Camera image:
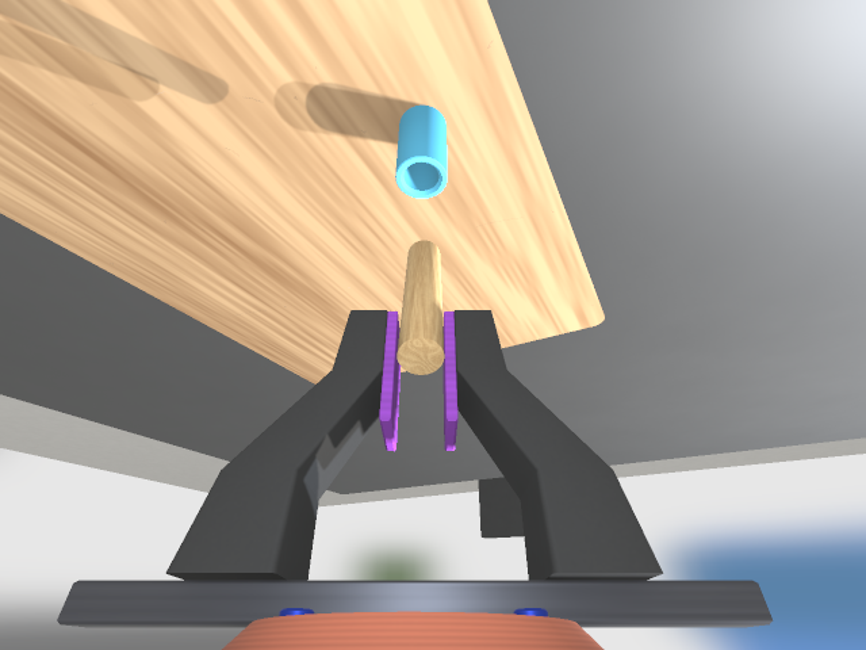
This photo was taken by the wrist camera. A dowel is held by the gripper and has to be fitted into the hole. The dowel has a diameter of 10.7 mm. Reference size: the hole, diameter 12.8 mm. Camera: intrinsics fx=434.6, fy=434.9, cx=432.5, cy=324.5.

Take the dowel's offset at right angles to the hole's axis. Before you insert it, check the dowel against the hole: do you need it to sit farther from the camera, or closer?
Closer
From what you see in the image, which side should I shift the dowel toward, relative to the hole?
The left
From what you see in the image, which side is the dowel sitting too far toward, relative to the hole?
The right
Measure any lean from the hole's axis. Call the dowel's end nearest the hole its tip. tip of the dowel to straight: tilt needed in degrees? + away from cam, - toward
-24.3°
